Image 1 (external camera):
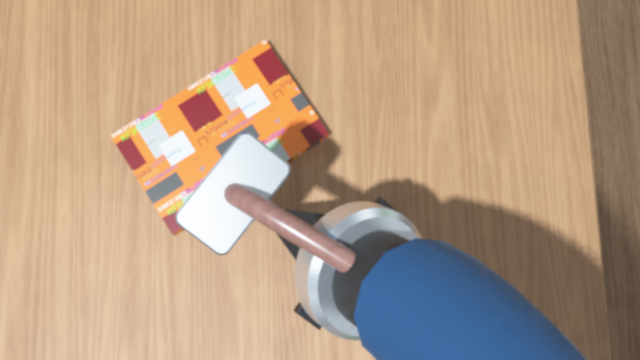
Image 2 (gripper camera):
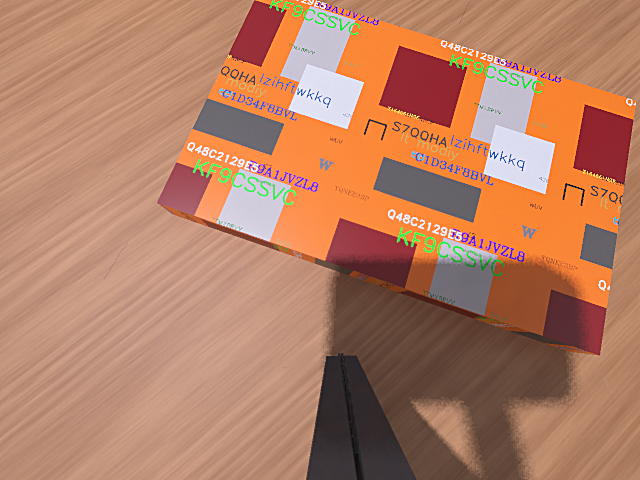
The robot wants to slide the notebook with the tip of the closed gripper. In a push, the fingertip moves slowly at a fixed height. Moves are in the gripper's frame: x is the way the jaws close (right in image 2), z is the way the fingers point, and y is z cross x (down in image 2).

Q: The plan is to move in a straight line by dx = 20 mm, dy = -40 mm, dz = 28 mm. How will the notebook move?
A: It slides along with almost no turn.
